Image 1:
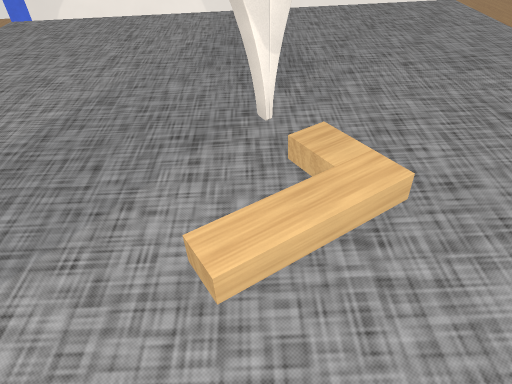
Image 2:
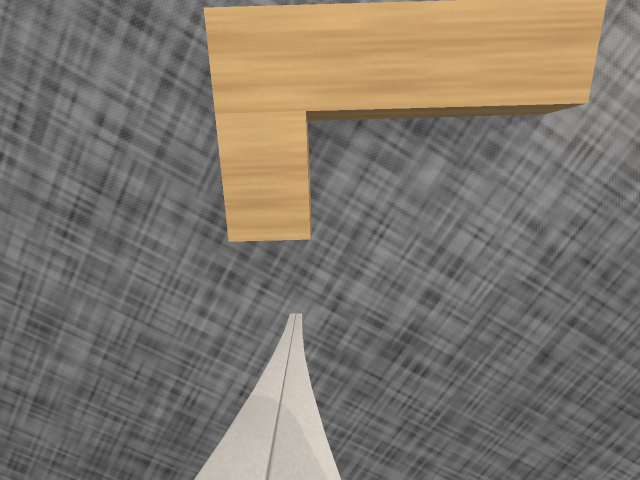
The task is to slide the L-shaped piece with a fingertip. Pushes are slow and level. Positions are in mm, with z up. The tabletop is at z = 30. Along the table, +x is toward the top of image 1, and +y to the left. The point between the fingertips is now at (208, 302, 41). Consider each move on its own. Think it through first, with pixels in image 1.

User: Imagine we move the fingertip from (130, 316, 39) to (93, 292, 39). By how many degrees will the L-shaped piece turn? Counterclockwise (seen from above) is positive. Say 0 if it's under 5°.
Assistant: Center of mass: (313, 196)
Path: (240, 195) to (292, 248)
Looking along the push, its line passes 30 mm right of the center of mass.
Pushing on the right turns it counterclockwise.
Answer: 28

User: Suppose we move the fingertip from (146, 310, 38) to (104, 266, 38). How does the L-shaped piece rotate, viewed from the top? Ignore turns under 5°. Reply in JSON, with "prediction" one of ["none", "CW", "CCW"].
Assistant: Center of mass: (313, 196)
Path: (251, 176) to (347, 229)
Looking along the push, its line passes 8 mm right of the center of mass.
Pushing on the right turns it counterclockwise.
Answer: {"prediction": "CCW"}

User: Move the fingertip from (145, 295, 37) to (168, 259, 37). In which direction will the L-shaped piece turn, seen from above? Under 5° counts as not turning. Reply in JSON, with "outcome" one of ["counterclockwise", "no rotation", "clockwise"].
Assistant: Center of mass: (313, 196)
Path: (278, 179) to (338, 153)
Looking along the push, its line passes 24 mm left of the center of mass.
Pushing on the left turns it clockwise.
Answer: {"outcome": "clockwise"}

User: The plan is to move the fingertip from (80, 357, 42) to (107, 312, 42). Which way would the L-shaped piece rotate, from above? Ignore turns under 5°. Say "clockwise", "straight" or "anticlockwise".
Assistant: Center of mass: (313, 196)
Path: (131, 270) to (246, 220)
The line of the push goes through the center of mass.
That leaves almost no lever to turn it.
Answer: straight

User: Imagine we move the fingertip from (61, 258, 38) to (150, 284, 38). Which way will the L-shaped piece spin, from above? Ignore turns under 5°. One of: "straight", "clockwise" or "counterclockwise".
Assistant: Center of mass: (313, 196)
Path: (394, 314) to (299, 171)
Looking along the push, its line passes 2 mm right of the center of mass.
That leaves almost no lever to turn it.
Answer: straight

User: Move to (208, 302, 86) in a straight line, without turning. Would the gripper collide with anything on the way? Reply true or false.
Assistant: Path of the gripper's tip: (264, 117) to (262, 49)
Height above the table: 11 mm to 56 mm
Nothing is in the way.
Answer: false
